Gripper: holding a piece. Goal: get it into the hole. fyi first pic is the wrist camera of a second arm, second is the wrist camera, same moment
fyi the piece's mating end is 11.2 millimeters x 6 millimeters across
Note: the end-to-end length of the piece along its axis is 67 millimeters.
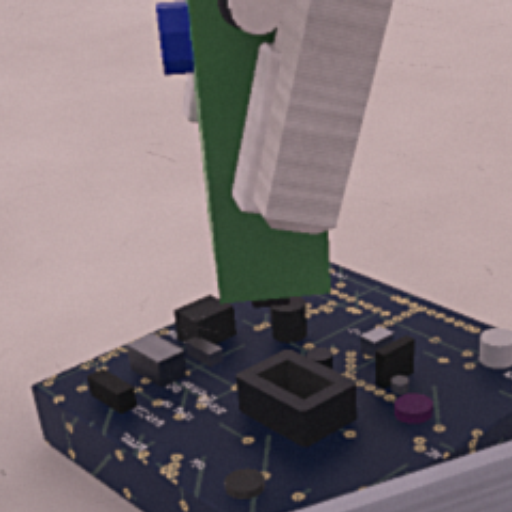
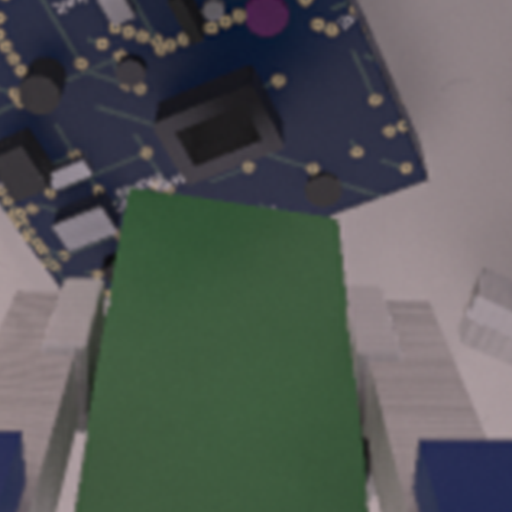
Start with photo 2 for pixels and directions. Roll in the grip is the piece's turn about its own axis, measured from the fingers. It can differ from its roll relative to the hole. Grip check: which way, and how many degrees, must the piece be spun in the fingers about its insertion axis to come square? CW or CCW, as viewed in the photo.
CCW 8°
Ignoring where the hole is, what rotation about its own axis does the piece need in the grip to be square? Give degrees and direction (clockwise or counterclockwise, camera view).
8° counterclockwise
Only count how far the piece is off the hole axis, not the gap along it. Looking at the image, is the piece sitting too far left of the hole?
No
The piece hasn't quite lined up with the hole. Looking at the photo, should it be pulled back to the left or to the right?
It should be pulled back to the left.
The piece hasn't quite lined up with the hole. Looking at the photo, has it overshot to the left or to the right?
It has overshot to the right.
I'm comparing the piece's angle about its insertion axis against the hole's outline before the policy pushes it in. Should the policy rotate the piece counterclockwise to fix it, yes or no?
Yes.
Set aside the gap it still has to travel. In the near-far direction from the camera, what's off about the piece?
It's too far from the camera.
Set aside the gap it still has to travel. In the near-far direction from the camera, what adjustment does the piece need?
Move it nearer the camera.
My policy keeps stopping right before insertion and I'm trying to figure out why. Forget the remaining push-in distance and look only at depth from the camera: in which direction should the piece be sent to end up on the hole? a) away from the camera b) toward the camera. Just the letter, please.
b
